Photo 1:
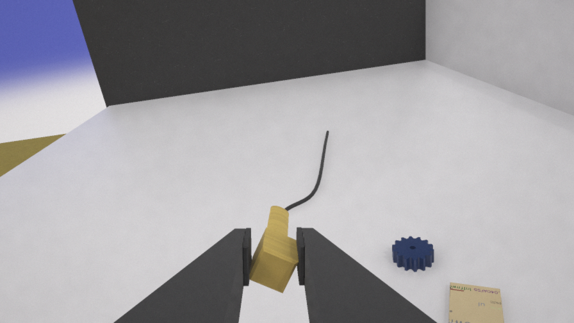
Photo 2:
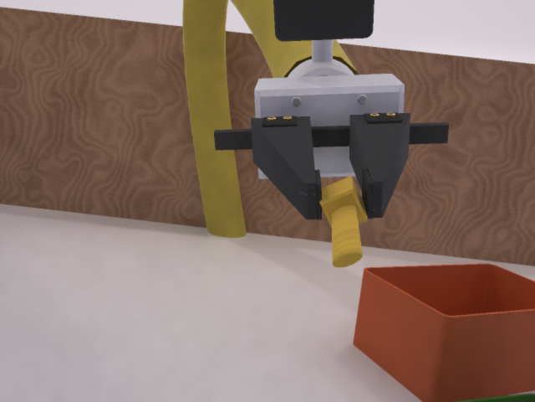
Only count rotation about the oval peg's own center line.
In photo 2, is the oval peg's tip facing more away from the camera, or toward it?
Toward

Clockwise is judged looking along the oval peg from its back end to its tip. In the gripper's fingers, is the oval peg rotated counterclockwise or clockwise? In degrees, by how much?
Clockwise, 24°

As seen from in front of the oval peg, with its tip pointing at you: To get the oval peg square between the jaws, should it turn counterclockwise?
No

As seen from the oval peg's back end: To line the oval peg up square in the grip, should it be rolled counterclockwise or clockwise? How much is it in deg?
Counterclockwise, 24°

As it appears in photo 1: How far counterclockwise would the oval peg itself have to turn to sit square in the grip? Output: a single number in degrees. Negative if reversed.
24
